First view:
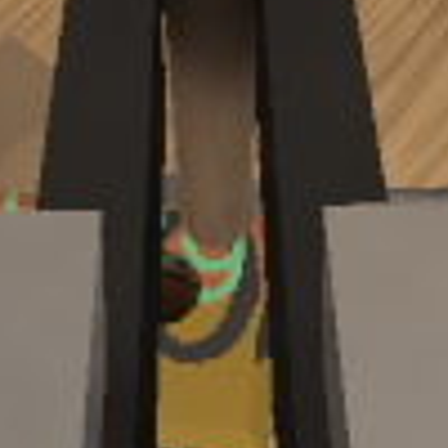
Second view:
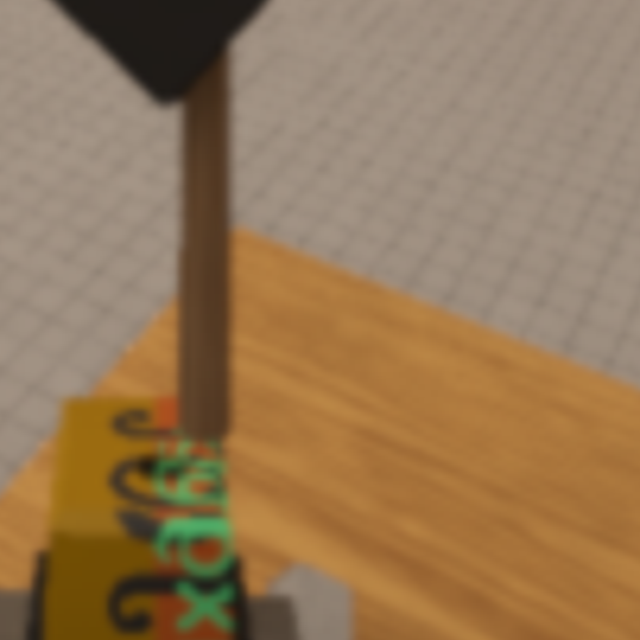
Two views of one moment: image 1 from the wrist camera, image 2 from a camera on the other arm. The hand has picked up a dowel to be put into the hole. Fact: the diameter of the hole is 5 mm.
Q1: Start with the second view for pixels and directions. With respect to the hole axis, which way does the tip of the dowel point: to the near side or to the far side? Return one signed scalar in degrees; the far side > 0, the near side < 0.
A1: 0
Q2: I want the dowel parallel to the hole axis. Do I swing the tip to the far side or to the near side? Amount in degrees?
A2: 0 degrees
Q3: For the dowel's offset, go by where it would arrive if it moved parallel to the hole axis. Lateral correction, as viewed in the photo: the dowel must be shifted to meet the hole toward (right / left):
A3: Left
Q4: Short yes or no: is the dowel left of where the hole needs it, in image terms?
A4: No
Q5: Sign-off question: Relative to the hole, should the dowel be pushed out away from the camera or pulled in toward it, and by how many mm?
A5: Out away from the camera, 3 mm
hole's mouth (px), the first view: [163, 287]
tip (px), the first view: [216, 213]
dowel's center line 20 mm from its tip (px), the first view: [213, 104]
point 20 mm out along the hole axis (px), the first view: [154, 191]
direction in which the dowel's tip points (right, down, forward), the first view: [-0.01, 0.47, 0.88]
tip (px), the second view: [204, 430]
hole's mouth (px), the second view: [161, 467]
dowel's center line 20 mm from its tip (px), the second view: [205, 203]
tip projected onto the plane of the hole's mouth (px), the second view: [204, 488]
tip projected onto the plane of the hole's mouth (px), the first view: [217, 236]
